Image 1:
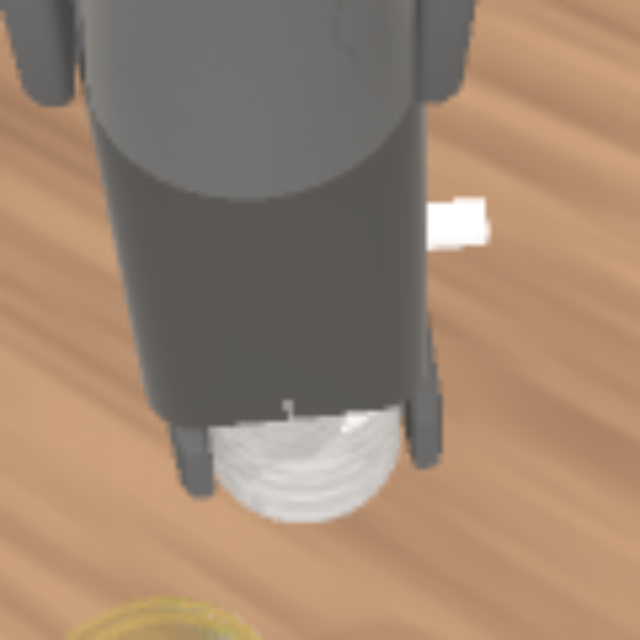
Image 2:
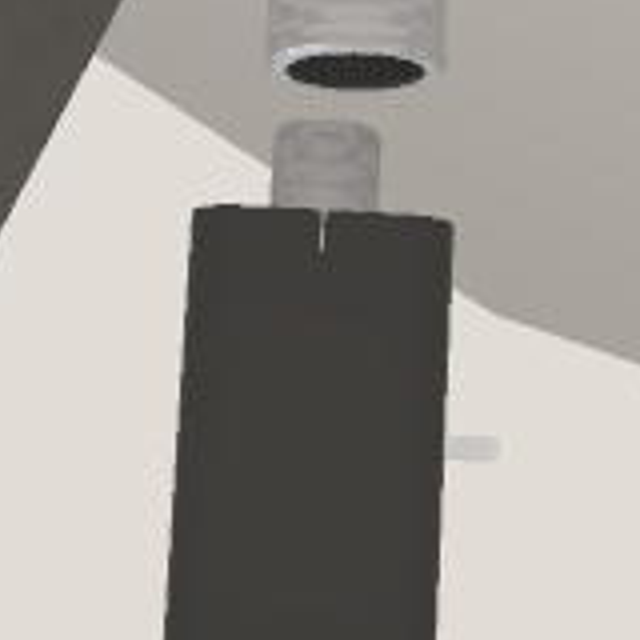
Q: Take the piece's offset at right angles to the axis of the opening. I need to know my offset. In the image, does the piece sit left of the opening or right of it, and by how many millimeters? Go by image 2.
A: Left of it, 1.9 mm

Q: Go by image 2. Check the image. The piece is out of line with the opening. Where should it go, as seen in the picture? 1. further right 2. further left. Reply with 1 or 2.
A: 1

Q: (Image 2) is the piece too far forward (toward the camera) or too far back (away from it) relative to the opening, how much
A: too far back, 10.7 mm

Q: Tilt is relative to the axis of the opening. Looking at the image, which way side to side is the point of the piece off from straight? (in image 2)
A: Right

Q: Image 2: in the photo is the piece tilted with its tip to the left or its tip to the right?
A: right

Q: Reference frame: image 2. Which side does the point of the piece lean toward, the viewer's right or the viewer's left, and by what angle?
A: The viewer's right, 2°
